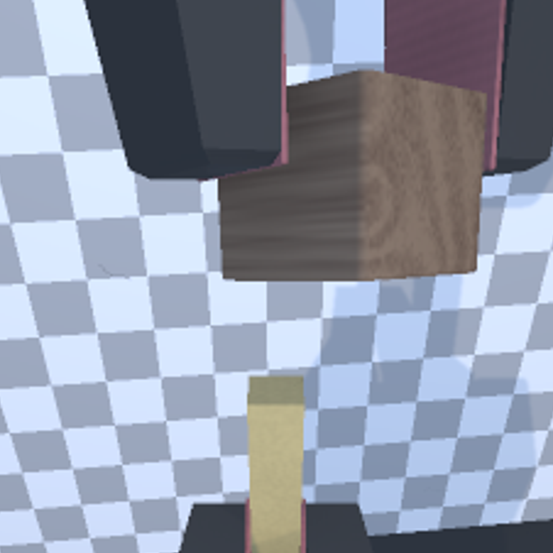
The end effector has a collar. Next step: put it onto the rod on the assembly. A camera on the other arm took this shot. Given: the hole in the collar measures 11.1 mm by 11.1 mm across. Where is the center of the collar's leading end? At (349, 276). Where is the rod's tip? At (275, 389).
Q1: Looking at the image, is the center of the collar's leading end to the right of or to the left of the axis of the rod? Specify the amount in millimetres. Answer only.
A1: 7.4 mm right
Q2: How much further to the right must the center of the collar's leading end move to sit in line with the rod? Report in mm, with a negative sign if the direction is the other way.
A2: -7.4
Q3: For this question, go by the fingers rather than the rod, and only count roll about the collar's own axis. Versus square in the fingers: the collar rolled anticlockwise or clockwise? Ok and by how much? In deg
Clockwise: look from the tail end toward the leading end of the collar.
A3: 16.0° anticlockwise
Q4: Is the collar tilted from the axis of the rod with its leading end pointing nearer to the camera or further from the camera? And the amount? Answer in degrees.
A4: 21.5° nearer
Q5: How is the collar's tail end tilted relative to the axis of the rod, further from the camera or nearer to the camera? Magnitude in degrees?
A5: 21.5° further
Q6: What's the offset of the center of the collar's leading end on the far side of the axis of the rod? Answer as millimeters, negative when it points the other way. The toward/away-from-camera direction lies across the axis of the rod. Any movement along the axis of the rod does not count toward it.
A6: -2.0
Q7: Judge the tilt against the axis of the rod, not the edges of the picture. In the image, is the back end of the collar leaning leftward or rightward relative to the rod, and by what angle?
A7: Leftward, 2.7°
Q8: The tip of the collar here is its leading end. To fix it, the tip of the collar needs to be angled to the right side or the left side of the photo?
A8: It needs to be angled to the left side.
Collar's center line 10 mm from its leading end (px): (349, 164)
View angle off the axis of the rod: 58.9°
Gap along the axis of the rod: 14.2 mm
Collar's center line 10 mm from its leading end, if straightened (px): (356, 169)
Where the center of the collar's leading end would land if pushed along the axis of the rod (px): (341, 400)
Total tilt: 21.7°
